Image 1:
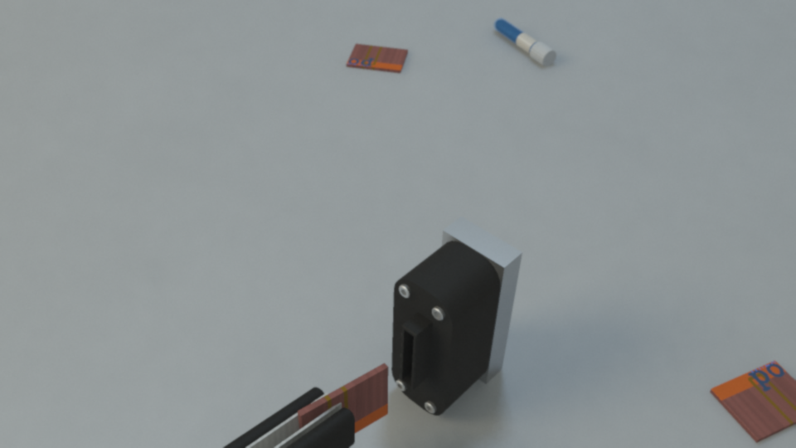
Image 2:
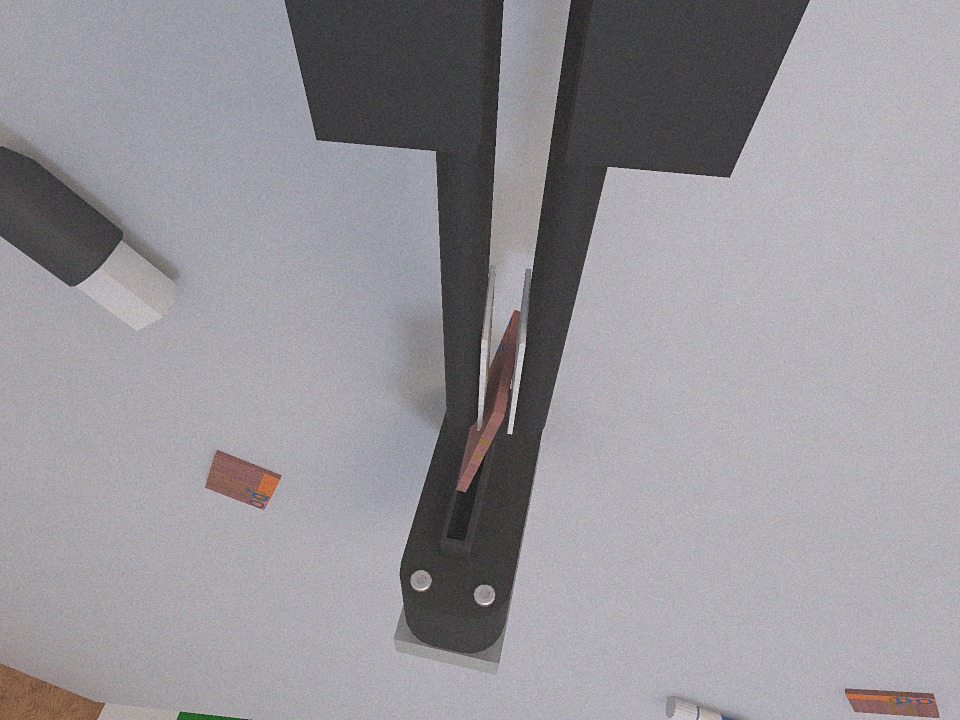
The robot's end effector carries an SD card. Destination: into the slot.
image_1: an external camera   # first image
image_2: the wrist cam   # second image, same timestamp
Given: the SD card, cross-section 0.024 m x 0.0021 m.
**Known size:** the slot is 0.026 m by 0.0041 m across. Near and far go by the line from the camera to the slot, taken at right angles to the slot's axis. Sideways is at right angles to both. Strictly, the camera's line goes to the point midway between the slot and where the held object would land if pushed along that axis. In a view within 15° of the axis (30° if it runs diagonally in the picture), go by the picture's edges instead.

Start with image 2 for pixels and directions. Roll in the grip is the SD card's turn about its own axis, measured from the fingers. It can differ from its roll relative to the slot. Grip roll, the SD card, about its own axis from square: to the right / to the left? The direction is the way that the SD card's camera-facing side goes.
Left
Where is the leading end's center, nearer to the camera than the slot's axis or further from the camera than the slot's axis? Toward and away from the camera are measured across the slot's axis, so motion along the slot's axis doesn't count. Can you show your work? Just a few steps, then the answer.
Image 2: leading end at (471, 441), slot at (468, 486)
Image 1: leading end at (386, 388), slot at (407, 358)
Let g be the gap along the axis, d the offset away from image 2's camera, and s the offset to the right in image 2
s ≈ 0.2 mm
In image 2 it looks 9.5 mm out along the axis: 0.47 g + 0.88 d = 9.5
In image 1 it looks 11.4 mm out along the axis: 0.88 g + 0.38 d + 0.29 s = 11.4
Solving: g = 10.7 mm, d = 5.1 mm
Final answer: Further
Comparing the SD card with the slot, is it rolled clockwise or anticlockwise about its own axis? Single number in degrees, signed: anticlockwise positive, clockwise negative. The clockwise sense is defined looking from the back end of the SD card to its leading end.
2
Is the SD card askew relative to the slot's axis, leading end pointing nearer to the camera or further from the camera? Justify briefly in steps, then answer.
Leading end at (471, 441)
30 mm back along its center line: (507, 365)
If it were straight, that would be at (476, 356)
The difference has a component of 6.2 px nearer to the camera
At about 4.29 px/mm, that's 6.2 / 4.29 = 1.4 mm
Its back end leans asin(1.4 / 30) = 3° that way, so its leading end points further from the camera
Final answer: Further
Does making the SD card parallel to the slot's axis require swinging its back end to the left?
Yes
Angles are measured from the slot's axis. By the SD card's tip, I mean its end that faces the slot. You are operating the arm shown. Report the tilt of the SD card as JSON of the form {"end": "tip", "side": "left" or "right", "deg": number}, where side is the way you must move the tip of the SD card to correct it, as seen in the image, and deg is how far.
{"end": "tip", "side": "right", "deg": 11}
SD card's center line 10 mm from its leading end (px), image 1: (361, 403)
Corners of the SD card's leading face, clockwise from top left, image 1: (384, 362), (388, 366), (388, 413), (384, 409)
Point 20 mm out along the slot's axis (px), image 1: (365, 395)
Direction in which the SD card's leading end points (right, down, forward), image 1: [0.81, -0.37, 0.46]
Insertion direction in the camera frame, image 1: [0.67, -0.48, 0.56]
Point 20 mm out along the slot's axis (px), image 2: (471, 439)
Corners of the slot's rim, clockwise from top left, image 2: (472, 436), (489, 439), (464, 541), (445, 537)
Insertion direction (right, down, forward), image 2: [-0.04, 0.62, 0.79]
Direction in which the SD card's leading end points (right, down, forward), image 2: [-0.23, 0.56, 0.80]
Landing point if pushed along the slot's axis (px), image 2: (470, 466)
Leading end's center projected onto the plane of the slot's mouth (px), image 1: (408, 369)
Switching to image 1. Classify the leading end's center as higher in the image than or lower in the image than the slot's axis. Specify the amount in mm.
Lower, 2.8 mm
